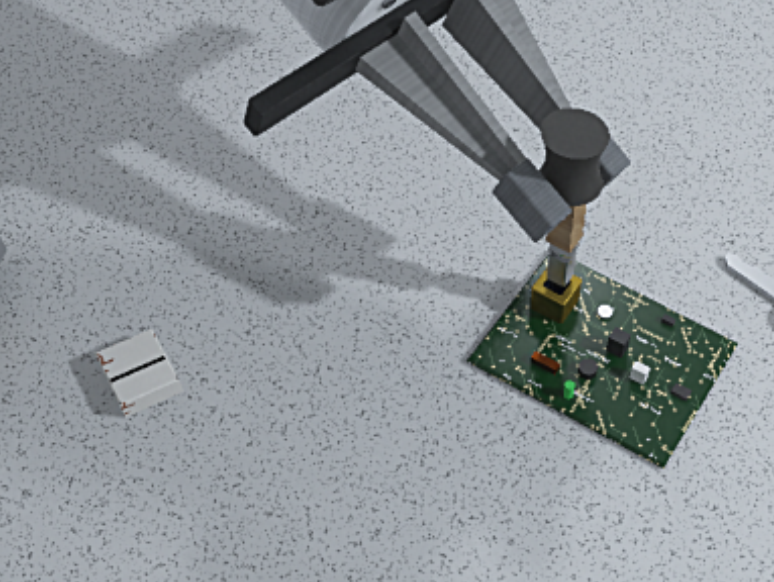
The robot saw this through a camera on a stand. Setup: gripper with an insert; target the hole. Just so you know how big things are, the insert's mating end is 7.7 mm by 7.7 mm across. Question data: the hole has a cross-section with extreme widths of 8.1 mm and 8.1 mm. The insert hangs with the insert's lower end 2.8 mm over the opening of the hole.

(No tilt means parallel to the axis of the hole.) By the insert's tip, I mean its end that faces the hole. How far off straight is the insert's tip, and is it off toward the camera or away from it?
2°, away from the camera
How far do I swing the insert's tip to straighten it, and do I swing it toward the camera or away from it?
2°, toward the camera
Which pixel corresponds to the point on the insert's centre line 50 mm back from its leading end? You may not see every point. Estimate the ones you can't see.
[569, 182]
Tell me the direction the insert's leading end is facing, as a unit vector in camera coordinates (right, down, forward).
[-0.06, 0.52, 0.85]
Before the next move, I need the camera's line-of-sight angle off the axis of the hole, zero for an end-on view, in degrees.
37 degrees
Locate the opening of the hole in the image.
[557, 283]
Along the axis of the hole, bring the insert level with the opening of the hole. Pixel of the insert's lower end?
[559, 280]
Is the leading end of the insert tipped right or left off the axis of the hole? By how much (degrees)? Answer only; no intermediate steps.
Right, 1 degree
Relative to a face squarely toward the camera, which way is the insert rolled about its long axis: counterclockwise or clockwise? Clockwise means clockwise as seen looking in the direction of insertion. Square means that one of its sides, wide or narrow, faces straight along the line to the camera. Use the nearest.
Clockwise
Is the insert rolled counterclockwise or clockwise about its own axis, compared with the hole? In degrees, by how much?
Hard to tell from this view: somewhere between 17 degrees clockwise and 11 degrees counterclockwise. A closer look or another angle would help.
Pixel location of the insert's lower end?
[560, 275]
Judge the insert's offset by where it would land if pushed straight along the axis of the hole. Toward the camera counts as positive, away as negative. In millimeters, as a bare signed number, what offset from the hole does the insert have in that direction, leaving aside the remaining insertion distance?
-1.5
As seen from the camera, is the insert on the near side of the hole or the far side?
far
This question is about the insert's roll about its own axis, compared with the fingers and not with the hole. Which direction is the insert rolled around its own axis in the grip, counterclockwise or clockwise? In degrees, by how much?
Unclear from this view: probably between 1 degree counterclockwise and 28 degrees counterclockwise. I'd look again from closer, or from another side.
